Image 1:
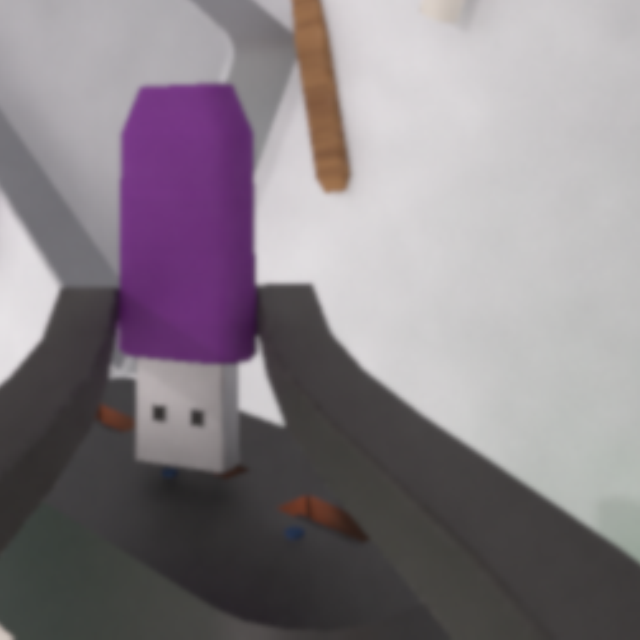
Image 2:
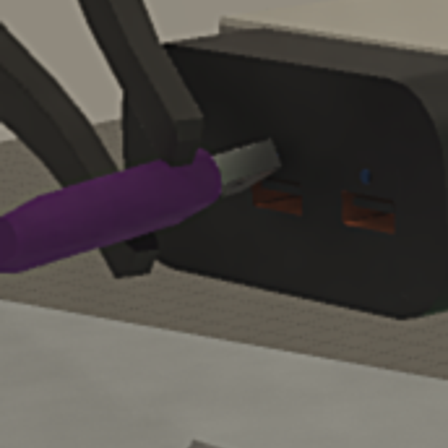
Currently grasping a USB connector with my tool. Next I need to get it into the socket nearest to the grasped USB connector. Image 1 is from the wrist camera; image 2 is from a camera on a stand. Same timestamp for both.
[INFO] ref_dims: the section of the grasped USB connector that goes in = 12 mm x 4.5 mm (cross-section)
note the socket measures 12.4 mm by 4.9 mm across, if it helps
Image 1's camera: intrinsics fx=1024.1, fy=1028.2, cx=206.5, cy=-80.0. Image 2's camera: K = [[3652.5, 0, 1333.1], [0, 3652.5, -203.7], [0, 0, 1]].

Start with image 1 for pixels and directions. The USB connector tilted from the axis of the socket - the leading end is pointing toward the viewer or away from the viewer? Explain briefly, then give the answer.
If it were straight, the USB connector would be seen about 70° from end-on
It's seen about 75° from end-on
Its back end leans 75 - 70 = 5° away from the viewer, so its leading end points toward the viewer
Answer: toward
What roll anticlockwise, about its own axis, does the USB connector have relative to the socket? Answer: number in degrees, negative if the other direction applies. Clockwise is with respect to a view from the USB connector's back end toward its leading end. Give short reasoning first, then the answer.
Across its leading end, its midline runs from (144, 456) to (232, 469)
Matched to the socket, that would run from (158, 452) to (218, 475)
So it's rolled about 25° anticlockwise
Answer: 25
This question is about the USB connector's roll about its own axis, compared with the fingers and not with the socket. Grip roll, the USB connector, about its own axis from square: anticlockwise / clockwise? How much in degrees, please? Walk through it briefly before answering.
Across its leading end, its midline runs from (144, 456) to (232, 469)
Square in the fingers, that would run from (137, 463) to (237, 462)
So it's rolled about 29° clockwise
Answer: clockwise, 29°
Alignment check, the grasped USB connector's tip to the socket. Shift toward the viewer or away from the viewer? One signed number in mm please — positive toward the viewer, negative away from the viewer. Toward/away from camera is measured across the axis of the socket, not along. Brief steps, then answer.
Image 1: leading end at (187, 463), socket at (204, 461)
Image 2: leading end at (256, 165), socket at (276, 194)
Let g be the gap along the axis, d the offset away from image 1's camera, and s the offset to the right in image 1
s ≈ -2.1 mm
In image 1 it looks 0.0 mm out along the axis: 0.94 g + 0.34 d = 0.0
In image 2 it looks -4.8 mm across the axis (down is positive): 0.76 d + 0.65 s = -4.8
Solving: g = 1.6 mm, d = -4.5 mm
Answer: -4.5
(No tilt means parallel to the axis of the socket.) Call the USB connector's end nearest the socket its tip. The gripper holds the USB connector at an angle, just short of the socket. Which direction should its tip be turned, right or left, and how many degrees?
Right, 3 degrees
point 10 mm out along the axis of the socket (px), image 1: (200, 376)
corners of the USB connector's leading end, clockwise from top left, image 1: (134, 461), (153, 452), (240, 464), (223, 475)
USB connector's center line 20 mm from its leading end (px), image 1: (186, 286)
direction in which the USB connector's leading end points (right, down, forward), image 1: [0.01, 0.97, -0.22]
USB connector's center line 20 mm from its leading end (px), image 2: (142, 199)
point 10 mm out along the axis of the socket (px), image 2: (218, 205)
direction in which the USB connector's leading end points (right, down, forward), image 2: [0.59, -0.17, 0.79]
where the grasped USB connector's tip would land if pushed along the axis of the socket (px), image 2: (265, 163)
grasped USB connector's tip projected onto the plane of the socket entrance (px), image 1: (188, 477)
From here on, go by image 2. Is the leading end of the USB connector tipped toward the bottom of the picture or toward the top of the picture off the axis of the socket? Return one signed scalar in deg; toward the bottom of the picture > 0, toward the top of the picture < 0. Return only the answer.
-6
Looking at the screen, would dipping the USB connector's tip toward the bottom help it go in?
Yes
